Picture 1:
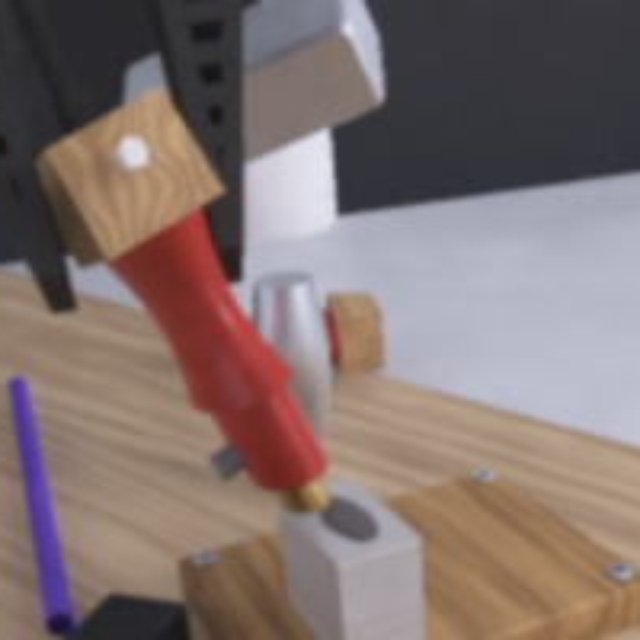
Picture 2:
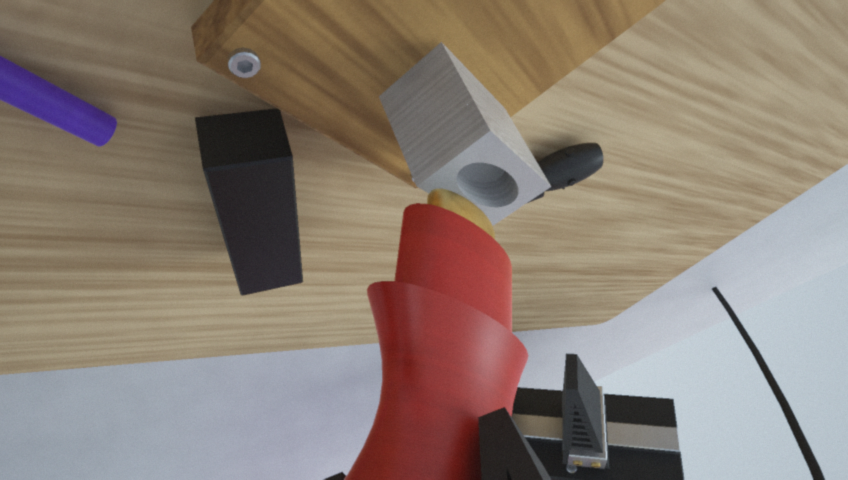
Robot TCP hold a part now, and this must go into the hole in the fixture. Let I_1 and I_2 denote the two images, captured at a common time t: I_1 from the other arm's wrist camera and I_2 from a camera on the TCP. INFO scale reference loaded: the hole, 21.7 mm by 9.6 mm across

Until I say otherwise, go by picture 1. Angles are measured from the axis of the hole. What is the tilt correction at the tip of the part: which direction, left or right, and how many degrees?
Left, 23°
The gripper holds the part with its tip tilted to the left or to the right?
The tip is tilted to the right.
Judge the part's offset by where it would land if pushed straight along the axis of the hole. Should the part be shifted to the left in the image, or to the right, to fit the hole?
It should be shifted to the right.
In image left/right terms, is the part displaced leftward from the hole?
Yes
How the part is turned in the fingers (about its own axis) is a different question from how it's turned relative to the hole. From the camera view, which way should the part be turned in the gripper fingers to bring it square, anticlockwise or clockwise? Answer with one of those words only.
clockwise
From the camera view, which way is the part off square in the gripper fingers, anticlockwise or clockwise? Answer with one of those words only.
anticlockwise
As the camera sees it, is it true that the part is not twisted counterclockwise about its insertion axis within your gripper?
No
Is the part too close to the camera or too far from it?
Too far
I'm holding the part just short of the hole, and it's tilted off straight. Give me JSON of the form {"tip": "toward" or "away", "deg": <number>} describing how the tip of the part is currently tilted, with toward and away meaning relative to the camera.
{"tip": "toward", "deg": 6}
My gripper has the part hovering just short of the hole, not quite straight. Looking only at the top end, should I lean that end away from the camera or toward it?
Toward the camera.
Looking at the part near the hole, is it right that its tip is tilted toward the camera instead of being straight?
Yes
